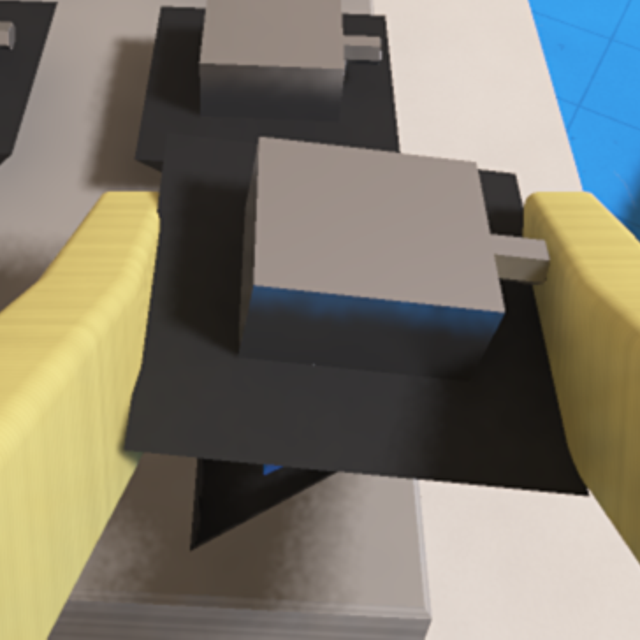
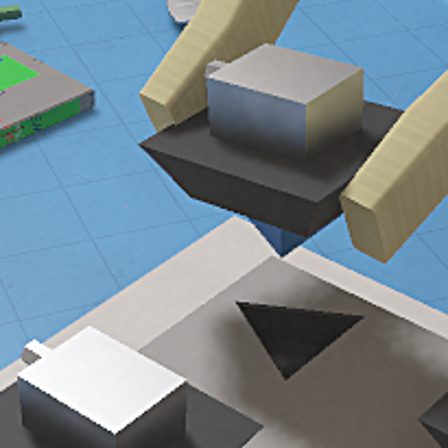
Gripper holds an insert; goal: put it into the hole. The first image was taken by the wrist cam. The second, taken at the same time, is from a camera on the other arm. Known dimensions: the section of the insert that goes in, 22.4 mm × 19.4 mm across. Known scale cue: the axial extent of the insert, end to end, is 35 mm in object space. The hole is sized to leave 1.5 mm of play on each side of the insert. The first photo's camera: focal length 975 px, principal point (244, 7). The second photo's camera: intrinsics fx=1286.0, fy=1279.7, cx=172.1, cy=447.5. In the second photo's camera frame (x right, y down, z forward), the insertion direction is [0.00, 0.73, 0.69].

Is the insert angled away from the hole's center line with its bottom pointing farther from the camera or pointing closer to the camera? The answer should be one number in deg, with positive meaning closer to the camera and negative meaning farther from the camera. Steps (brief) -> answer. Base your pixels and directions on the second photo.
Bottom at (288, 228)
30 mm back along its center line: (285, 97)
If it were straight, that would be at (298, 101)
The difference has a component of 4.2 px farther from the camera
At about 2.44 px/mm, that's 4.2 / 2.44 = 1.7 mm
Its top leans asin(1.7 / 30) = 3° that way, so its bottom points closer to the camera
Answer: 3

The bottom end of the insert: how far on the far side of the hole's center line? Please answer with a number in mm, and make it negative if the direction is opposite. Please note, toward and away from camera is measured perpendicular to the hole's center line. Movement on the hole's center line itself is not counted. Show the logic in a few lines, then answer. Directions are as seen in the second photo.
The second photo: bottom at (288, 228), hole at (295, 331)
The first photo: bottom at (315, 394), hole at (258, 444)
Let g be the gap along the axis, d the offset away from the second photo's camera, and s the offset to the right in the second photo
s ≈ -3.2 mm
In the second photo it looks 21.9 mm out along the axis: 0.79 g + 0.62 d = 21.9
In the first photo it looks 6.1 mm out along the axis: 0.44 g - 0.73 d - 0.52 s = 6.1
Solving: g = 22.1 mm, d = 7.2 mm
Answer: 7.2

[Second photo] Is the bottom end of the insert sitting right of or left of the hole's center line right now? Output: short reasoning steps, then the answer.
Bottom at (288, 228), hole at (295, 331)
Gap along the axis ≈ 22.1 mm
Pushed straight in, it lands at (282, 310)
Its miss has a component of 14.3 px left
Scale that way ≈ 4.48 px/mm
Offset = 14.3 / 4.48 = 3.2 mm
Answer: Left

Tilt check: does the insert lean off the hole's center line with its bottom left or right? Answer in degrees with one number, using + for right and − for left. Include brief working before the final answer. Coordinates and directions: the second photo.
Bottom at (288, 228)
30 mm back along its center line: (285, 97)
If it were straight, that would be at (298, 101)
The difference has a component of 13.7 px left
At about 5.04 px/mm, that's 13.7 / 5.04 = 2.7 mm
Its top leans asin(2.7 / 30) = 5° that way, so its bottom points right
Answer: 5
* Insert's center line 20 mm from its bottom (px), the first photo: (345, 303)
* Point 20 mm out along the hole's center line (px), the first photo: (262, 370)
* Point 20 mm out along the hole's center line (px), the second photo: (301, 257)
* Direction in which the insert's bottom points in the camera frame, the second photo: [0.08, 0.77, 0.63]
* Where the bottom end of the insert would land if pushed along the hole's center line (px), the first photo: (305, 476)

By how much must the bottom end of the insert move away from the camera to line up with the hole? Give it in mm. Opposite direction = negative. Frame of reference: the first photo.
3.8

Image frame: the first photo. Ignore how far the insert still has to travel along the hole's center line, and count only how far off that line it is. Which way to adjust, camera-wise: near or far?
Far.
